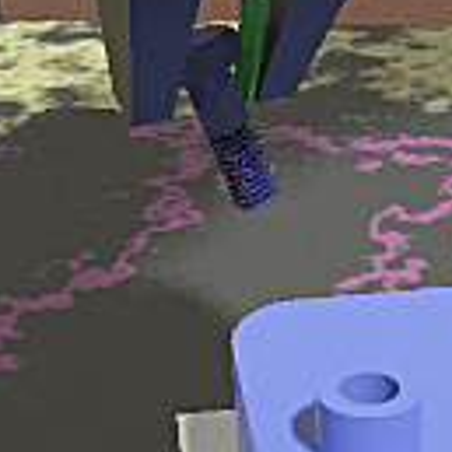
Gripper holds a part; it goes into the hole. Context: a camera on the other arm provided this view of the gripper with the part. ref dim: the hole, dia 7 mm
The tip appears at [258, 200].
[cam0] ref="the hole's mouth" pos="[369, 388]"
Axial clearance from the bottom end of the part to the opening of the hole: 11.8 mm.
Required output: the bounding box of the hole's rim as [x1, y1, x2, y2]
[338, 372, 400, 404]
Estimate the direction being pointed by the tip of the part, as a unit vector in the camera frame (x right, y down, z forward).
[0.33, 0.84, 0.43]
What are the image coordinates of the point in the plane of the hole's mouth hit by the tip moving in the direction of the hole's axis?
[261, 284]
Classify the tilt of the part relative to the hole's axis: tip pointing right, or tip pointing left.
Right
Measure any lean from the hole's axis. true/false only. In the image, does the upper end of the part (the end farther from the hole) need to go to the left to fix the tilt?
false
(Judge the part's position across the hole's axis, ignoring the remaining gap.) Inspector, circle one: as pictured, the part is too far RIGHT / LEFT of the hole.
Left
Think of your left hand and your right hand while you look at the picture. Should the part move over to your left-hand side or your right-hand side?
It should move over to the right-hand side.
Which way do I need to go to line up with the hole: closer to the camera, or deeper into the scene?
Closer to the camera.
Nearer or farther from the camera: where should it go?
nearer
